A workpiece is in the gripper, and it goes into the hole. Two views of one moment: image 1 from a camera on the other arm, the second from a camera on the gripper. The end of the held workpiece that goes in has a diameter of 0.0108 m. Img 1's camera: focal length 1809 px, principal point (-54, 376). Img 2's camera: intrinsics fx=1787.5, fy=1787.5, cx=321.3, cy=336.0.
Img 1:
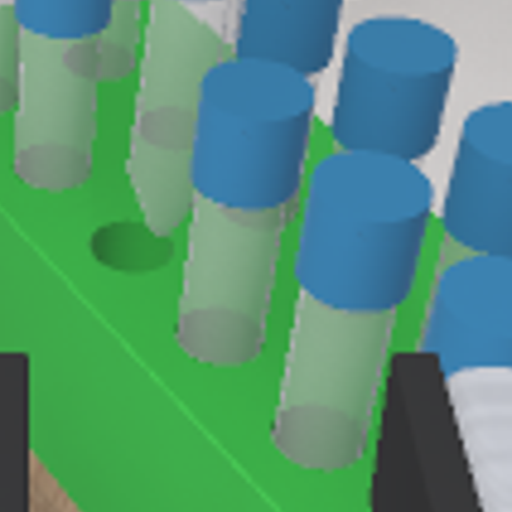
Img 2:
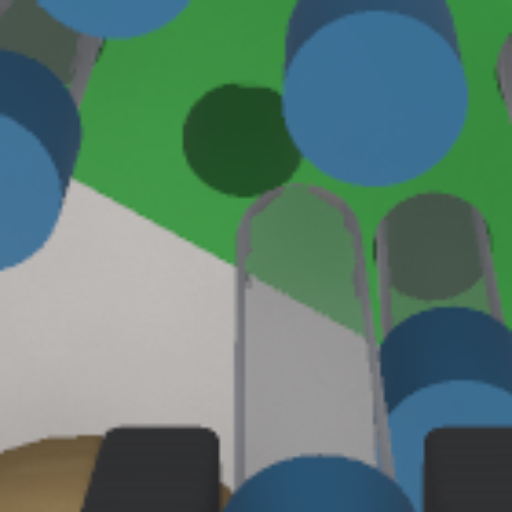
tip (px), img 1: (160, 230)
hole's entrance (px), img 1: (131, 246)
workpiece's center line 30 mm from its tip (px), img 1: (192, 35)
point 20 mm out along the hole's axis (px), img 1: (144, 123)
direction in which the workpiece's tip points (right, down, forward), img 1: [-0.05, 0.73, 0.68]
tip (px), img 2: (296, 196)
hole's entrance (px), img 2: (243, 140)
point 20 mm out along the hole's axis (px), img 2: (234, 230)
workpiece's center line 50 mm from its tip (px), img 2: (315, 501)
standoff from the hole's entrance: 6.5 mm
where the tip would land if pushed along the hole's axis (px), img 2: (296, 169)
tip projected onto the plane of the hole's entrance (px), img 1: (155, 269)
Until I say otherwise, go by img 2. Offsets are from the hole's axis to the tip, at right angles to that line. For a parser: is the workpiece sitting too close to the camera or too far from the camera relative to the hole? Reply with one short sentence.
It is too far from the camera.
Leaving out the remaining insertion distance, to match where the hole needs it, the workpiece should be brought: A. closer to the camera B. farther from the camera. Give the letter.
A
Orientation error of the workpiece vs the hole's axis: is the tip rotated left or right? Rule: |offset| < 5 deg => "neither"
neither
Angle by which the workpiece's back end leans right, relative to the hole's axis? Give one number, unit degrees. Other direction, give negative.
2.2
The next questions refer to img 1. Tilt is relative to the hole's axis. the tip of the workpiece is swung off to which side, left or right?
left
